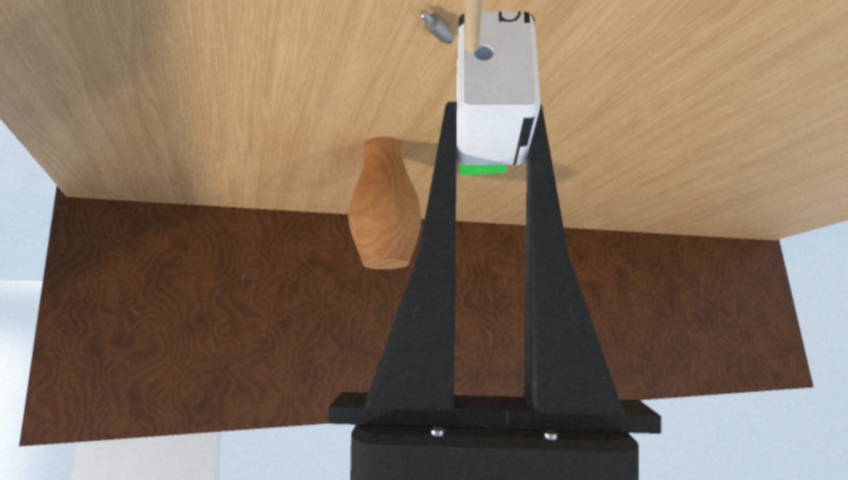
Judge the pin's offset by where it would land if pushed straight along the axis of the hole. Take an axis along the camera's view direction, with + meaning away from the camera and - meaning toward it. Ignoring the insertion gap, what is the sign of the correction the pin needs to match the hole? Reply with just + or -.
+

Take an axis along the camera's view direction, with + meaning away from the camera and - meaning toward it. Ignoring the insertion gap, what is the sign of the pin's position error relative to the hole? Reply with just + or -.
-

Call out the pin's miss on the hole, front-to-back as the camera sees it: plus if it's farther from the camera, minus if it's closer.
-1.4 mm

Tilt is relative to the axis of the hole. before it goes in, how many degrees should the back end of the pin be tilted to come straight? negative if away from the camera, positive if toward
-5°

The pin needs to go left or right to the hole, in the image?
Right

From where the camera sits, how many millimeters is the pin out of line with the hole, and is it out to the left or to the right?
3.9 mm, to the left
